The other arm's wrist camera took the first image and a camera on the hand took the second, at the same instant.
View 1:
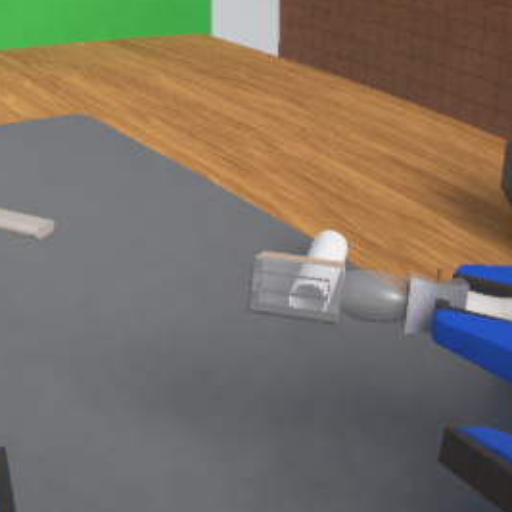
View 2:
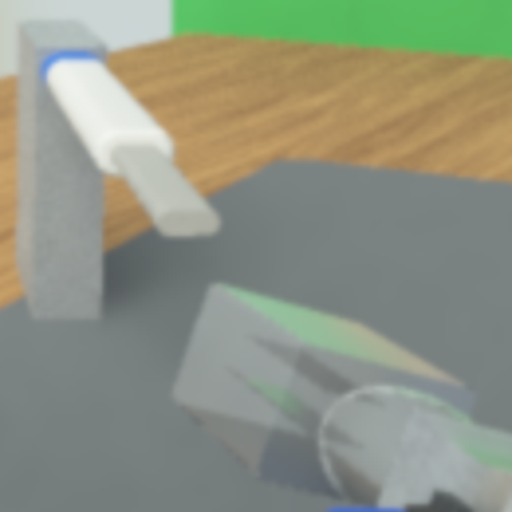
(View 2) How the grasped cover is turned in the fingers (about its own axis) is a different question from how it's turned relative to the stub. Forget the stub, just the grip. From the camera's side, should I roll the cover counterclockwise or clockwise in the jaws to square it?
counterclockwise

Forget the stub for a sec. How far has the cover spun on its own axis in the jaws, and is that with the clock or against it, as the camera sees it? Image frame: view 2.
18 degrees with the clock

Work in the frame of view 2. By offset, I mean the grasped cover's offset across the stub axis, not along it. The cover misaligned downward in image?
No

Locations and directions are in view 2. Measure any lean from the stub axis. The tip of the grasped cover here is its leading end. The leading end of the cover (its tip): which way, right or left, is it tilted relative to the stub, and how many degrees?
Left, 10°

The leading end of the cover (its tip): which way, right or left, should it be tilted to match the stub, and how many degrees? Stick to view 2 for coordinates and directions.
Right, 10°

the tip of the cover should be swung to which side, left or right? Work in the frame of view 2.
right

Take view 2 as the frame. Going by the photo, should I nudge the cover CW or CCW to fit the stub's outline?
Nudge it 19° CCW.

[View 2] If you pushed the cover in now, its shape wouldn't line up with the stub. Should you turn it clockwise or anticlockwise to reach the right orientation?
Turn it anticlockwise.

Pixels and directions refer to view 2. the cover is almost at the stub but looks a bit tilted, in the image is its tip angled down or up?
its tip is angled down.

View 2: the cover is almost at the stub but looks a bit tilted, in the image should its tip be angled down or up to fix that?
its tip should be angled up.

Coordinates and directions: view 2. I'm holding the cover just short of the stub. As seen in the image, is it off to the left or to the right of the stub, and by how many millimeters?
To the left, 4.2 mm
